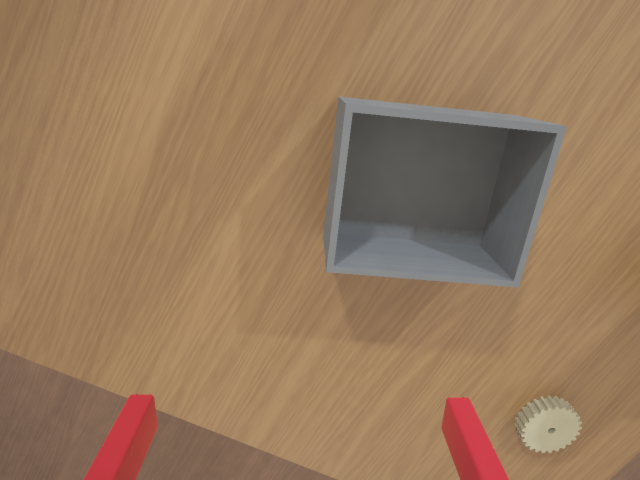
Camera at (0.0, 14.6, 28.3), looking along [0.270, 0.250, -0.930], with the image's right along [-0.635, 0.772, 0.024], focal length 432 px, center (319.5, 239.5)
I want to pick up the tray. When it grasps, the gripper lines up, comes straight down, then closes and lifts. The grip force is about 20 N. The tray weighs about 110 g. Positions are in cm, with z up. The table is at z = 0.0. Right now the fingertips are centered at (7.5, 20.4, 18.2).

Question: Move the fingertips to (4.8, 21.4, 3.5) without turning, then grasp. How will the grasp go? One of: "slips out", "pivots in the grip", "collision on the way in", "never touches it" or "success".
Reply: success

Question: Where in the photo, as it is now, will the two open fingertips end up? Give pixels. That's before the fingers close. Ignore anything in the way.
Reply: (276, 211) and (416, 215)
